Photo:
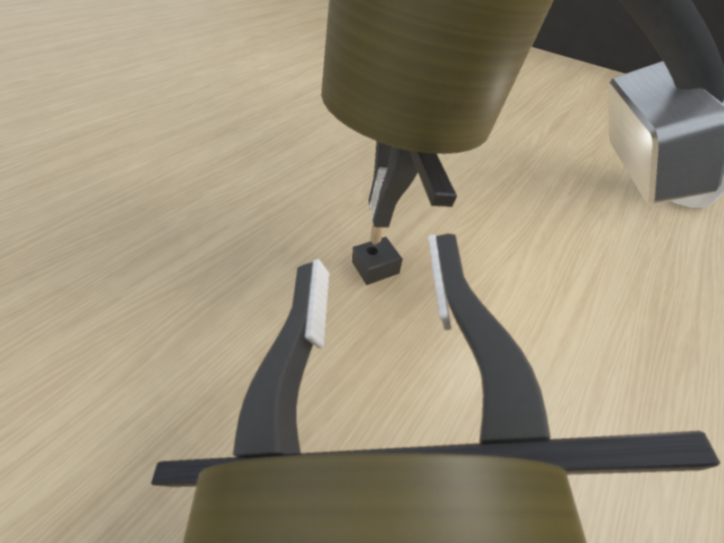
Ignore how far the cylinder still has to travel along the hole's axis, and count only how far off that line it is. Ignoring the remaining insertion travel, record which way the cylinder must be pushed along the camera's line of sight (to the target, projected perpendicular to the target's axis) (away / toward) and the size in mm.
Toward, 3 mm
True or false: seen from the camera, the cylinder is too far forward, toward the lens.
False
